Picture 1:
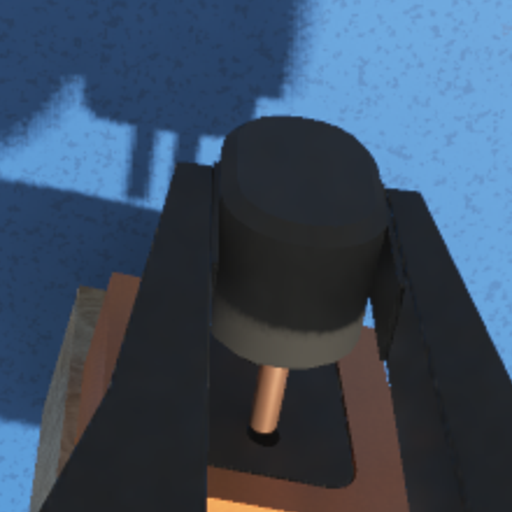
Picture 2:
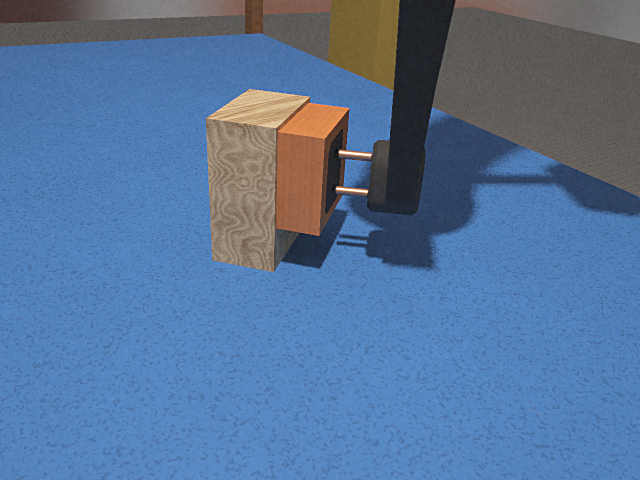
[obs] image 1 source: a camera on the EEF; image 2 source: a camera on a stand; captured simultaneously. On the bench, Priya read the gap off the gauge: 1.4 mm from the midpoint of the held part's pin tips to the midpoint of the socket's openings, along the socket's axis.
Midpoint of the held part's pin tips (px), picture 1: (260, 384)
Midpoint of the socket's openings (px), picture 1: (259, 392)
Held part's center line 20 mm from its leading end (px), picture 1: (281, 283)
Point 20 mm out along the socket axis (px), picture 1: (297, 294)
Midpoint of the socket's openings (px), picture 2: (334, 171)
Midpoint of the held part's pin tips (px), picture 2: (337, 172)
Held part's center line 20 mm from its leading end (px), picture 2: (377, 176)
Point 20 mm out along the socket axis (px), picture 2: (374, 177)
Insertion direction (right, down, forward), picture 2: [-0.96, -0.17, 0.20]
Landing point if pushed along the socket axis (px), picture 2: (334, 171)
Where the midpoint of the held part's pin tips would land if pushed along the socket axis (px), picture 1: (258, 390)

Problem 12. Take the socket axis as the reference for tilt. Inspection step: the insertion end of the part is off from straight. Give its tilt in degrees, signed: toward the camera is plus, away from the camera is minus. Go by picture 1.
-2°

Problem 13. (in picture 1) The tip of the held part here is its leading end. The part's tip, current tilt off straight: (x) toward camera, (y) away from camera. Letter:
y

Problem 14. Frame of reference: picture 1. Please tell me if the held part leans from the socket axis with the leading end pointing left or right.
Right

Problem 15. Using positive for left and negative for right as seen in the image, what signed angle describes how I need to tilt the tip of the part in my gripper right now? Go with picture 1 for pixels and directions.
8°

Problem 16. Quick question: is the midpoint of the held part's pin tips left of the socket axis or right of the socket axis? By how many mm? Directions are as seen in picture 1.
0.3 mm left

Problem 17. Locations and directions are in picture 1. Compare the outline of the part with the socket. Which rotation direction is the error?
Clockwise

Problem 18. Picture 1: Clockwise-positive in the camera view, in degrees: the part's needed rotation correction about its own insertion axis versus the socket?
-2°

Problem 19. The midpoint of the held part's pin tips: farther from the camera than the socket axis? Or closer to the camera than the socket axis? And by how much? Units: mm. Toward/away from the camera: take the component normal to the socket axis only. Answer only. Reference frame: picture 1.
0.2 mm farther
